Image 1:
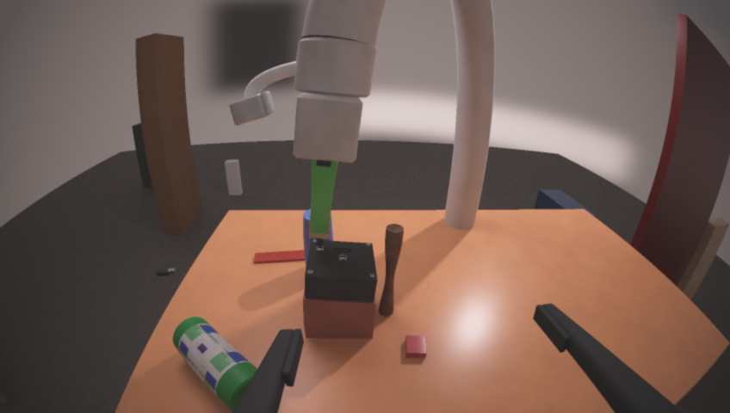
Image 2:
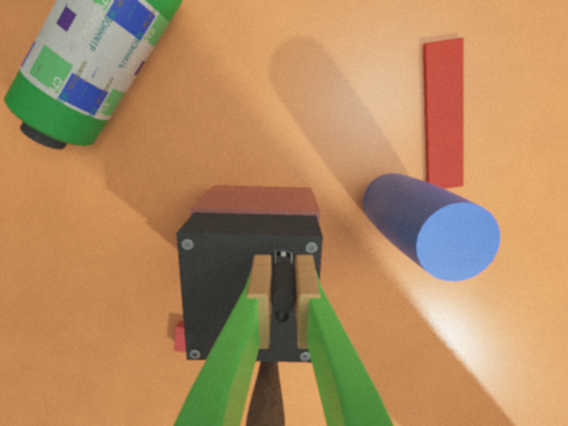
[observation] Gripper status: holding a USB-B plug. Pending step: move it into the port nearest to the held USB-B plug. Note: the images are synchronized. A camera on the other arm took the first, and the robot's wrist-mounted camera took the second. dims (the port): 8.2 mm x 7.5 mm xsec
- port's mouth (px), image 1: (319, 248)
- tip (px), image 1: (320, 244)
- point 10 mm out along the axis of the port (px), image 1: (320, 241)
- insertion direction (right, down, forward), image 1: [-0.11, 0.90, 0.43]
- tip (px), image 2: (283, 263)
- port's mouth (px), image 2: (283, 258)
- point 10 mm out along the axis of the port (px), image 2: (283, 267)
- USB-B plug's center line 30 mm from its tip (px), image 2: (283, 293)
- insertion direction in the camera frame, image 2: [0.00, -0.31, 0.95]
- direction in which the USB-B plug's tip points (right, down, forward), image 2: [0.00, -0.24, 0.97]
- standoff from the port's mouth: 5.6 mm
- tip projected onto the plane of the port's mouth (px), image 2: (283, 258)
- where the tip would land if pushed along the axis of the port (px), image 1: (319, 248)
